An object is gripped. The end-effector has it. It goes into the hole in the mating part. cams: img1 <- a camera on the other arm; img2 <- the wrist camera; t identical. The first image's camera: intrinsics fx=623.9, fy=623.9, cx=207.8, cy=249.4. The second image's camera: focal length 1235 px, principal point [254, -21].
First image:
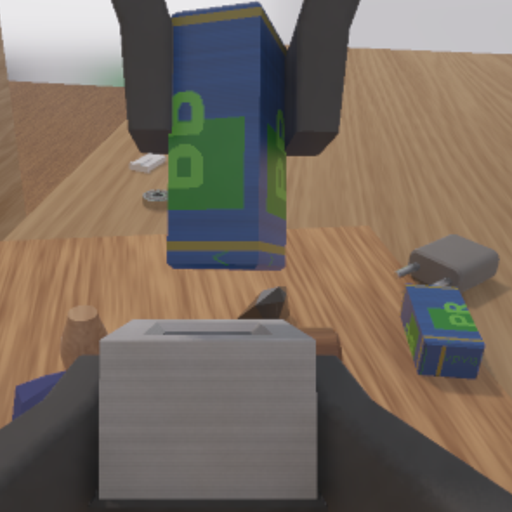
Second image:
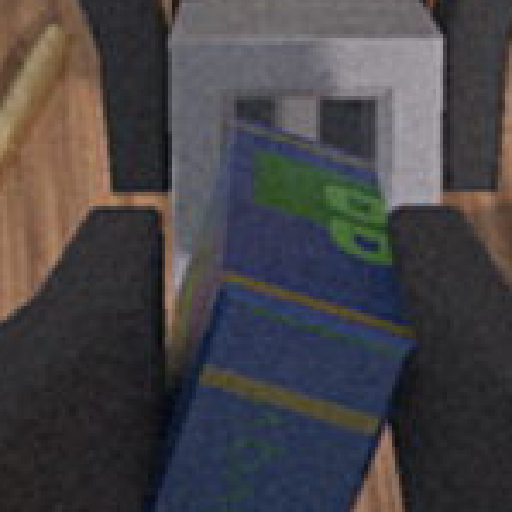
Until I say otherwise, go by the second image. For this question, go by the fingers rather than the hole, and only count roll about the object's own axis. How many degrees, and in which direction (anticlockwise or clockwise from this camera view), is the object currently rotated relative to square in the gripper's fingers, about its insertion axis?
18.6°, clockwise

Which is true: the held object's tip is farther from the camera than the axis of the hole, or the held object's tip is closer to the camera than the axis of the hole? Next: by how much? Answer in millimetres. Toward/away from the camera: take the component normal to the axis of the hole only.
0.8 mm closer

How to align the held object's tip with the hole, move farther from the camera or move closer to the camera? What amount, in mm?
0.8 mm farther

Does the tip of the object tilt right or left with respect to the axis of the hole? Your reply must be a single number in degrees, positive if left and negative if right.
-0.8

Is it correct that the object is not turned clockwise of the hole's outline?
No

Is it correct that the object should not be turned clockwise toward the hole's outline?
Yes

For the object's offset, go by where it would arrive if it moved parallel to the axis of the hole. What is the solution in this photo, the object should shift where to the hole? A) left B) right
B

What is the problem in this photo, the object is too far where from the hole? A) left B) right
A
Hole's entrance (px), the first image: [207, 327]
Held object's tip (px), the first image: [230, 269]
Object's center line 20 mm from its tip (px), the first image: [231, 168]
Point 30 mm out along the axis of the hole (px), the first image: [207, 175]
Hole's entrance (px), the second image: [306, 194]
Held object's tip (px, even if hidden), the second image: [274, 224]
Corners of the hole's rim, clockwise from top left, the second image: [235, 102], [378, 101], [376, 283], [237, 284]
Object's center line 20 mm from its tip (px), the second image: [274, 296]
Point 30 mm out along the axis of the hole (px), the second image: [317, 294]
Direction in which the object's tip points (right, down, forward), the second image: [0.02, -0.19, 0.98]
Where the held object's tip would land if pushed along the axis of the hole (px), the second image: [272, 191]
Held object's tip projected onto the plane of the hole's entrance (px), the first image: [230, 327]
